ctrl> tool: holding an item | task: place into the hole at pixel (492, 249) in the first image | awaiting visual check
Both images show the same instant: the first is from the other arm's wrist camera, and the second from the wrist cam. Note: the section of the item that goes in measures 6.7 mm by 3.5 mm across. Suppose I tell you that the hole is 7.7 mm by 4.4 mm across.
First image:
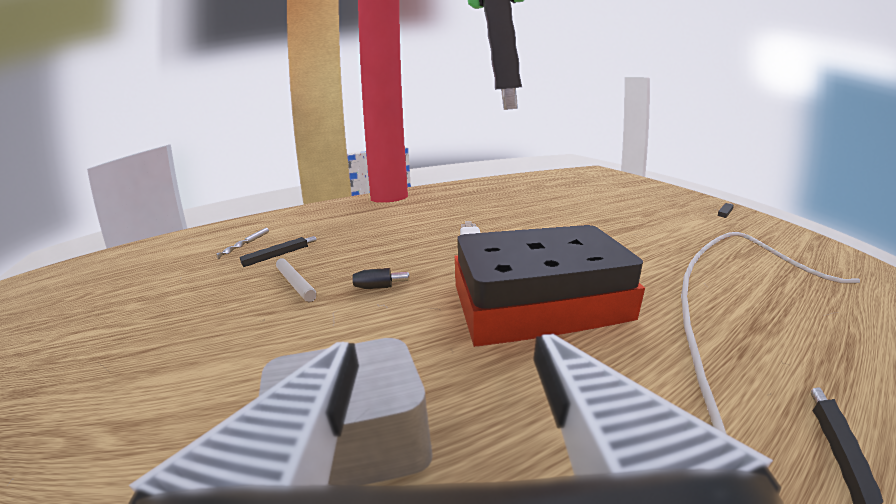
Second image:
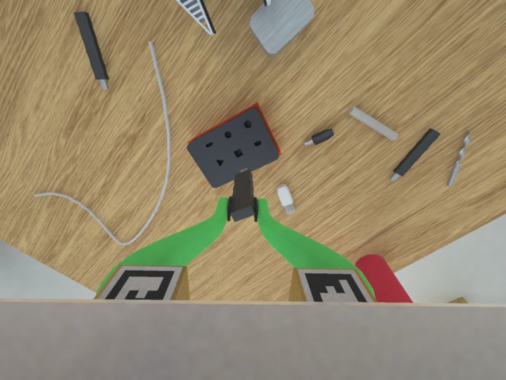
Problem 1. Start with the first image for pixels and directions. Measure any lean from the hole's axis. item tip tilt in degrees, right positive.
5

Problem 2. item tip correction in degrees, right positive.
-5

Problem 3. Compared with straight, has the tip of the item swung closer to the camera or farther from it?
farther

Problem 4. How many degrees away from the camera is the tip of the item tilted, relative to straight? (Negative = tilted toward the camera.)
2°

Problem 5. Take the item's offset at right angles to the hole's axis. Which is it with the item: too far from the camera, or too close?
Too far from the camera, 2 mm.

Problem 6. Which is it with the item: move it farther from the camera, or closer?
Move it closer to the camera, 2 mm.

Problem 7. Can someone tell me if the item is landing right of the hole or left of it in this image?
It's landing right of it.

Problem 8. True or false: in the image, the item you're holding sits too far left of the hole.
False
